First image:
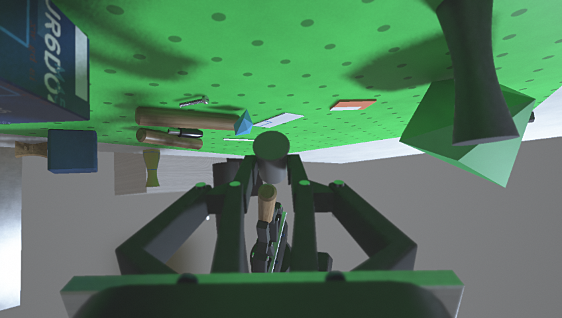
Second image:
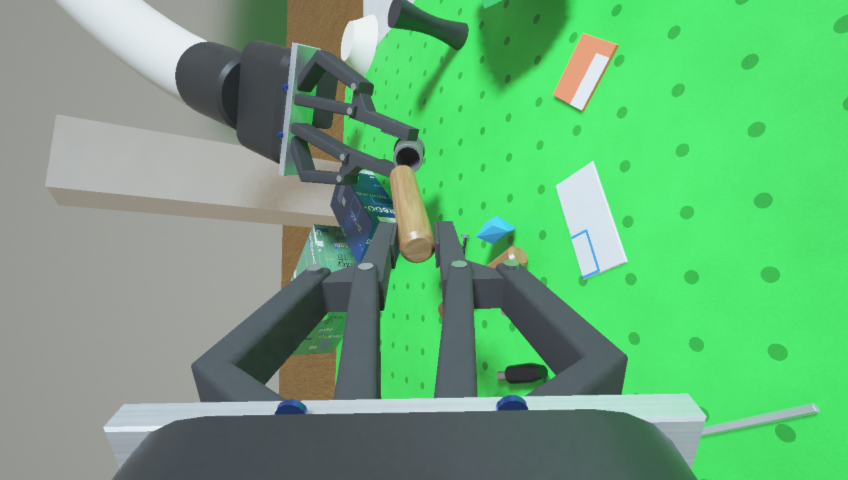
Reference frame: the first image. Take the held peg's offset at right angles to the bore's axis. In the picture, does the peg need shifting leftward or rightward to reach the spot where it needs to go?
It needs shifting rightward.
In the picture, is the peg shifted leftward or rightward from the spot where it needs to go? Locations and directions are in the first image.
It's shifted leftward.
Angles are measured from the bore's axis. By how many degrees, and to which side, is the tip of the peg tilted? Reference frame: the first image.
4° to the right
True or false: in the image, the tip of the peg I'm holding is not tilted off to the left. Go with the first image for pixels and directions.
True
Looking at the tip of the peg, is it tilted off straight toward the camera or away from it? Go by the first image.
Toward
